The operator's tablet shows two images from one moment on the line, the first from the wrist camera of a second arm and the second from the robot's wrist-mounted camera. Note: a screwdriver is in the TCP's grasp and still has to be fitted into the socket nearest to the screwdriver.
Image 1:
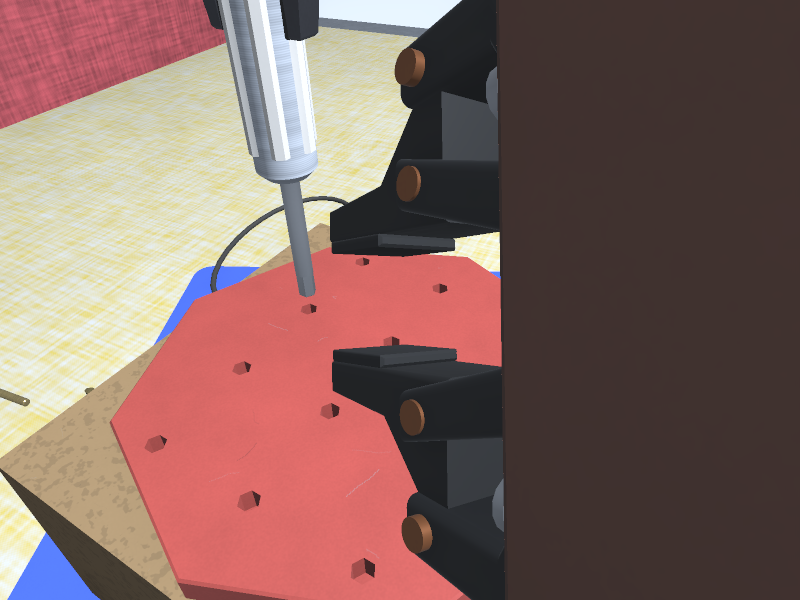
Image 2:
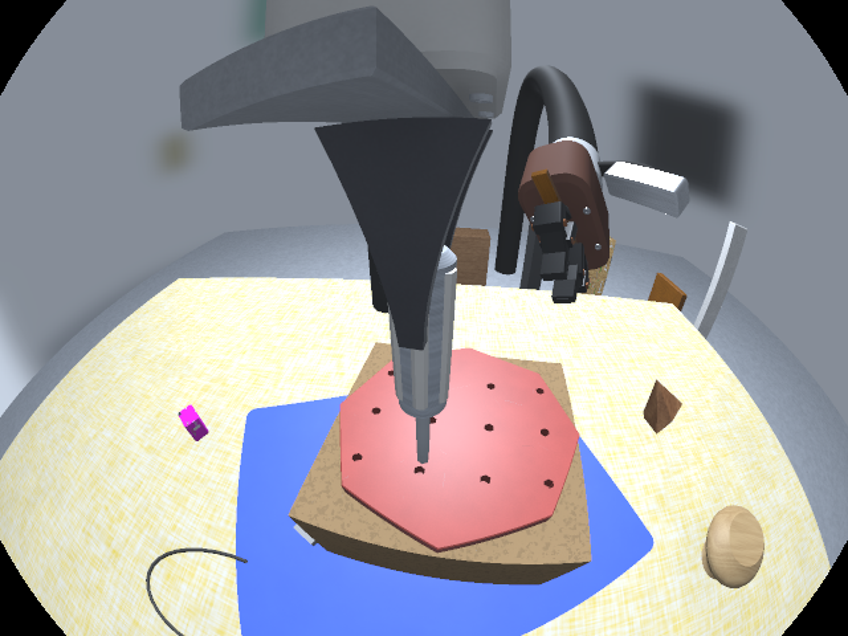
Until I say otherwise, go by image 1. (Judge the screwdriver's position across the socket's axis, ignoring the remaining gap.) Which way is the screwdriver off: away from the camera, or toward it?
toward
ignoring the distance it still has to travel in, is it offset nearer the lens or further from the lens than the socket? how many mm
nearer the lens, 3 mm
